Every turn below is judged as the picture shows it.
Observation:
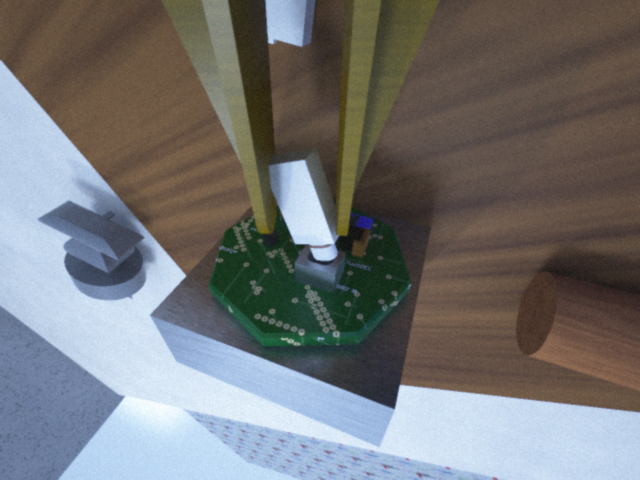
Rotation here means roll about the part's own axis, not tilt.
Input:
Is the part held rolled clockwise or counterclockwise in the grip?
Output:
Clockwise

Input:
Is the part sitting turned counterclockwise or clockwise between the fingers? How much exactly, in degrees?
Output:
Clockwise, 23 deg

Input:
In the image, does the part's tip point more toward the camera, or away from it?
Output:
Away
